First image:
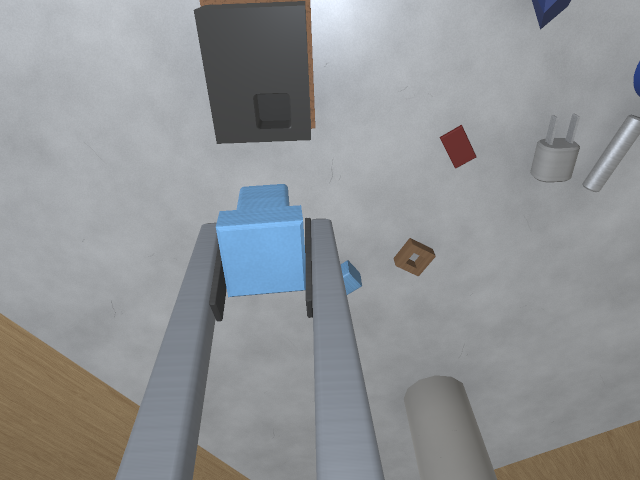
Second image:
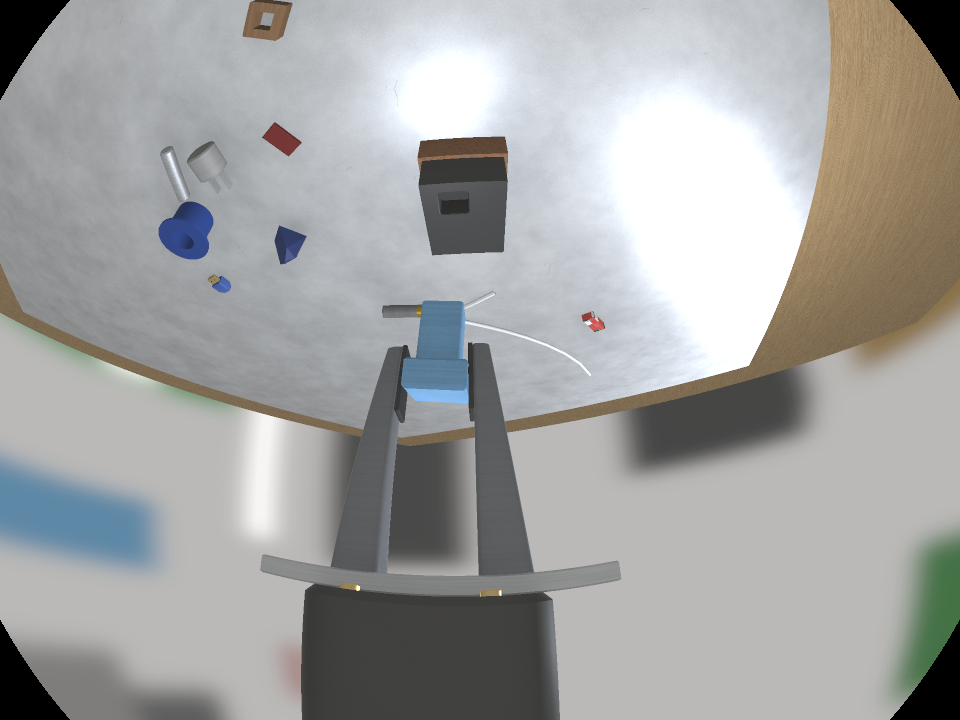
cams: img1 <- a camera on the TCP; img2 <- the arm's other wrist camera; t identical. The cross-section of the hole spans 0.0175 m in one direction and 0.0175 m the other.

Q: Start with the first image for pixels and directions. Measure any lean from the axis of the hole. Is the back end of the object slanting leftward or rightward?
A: It slants rightward.
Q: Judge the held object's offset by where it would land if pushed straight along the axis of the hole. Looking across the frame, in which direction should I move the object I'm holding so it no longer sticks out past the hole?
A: To the left.
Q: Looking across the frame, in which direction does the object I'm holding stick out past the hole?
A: To the right.
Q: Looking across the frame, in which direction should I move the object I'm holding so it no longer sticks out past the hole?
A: To the left.
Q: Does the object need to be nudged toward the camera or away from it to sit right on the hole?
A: Toward it
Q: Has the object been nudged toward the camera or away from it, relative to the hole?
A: Away from it
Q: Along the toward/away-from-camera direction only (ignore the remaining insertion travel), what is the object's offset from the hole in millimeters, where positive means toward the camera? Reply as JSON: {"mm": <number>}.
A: {"mm": -9.4}
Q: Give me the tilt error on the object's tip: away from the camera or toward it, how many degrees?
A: Away from the camera, 4.9°
